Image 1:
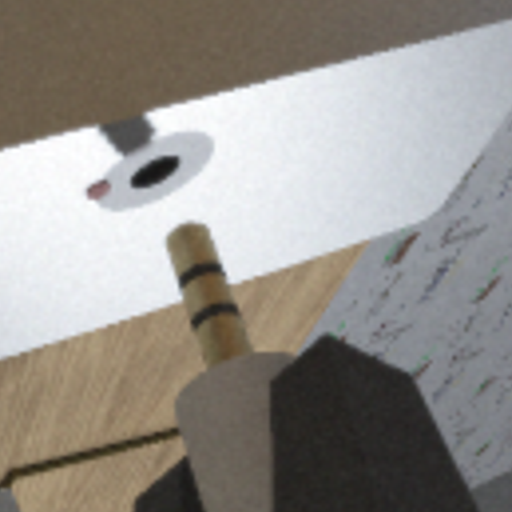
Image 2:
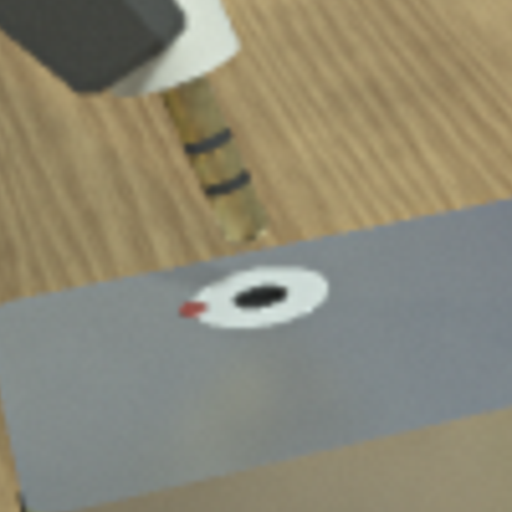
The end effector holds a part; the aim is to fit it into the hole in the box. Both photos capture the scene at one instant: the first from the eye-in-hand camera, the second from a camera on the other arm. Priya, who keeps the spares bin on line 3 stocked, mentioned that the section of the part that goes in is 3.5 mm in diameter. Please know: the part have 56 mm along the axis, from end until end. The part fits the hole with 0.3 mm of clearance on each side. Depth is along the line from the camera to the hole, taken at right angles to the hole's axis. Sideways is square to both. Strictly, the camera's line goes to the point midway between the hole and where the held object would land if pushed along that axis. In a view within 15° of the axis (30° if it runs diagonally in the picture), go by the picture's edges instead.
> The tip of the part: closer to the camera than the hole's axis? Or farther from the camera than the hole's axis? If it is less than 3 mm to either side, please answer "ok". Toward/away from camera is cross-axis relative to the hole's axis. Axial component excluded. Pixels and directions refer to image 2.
ok
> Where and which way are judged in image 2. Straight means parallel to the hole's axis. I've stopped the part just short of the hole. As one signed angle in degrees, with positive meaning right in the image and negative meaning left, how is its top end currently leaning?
-12.9°
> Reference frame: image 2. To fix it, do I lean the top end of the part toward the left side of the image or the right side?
Right side
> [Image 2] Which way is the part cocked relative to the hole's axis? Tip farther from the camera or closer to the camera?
closer
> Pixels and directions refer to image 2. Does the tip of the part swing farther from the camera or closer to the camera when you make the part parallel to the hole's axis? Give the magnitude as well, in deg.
farther, 6.6°
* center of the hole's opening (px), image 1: [154, 171]
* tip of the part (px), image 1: [185, 231]
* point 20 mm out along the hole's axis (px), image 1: [277, 403]
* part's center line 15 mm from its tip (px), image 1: [245, 404]
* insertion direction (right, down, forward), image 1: [-0.41, -0.80, 0.43]
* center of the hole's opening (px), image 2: [260, 297]
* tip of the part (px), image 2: [250, 236]
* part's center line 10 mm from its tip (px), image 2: [197, 117]
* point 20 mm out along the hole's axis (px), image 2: [217, 53]
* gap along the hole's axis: 5.3 mm
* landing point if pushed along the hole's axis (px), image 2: [261, 298]
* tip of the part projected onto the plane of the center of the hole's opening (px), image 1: [154, 173]
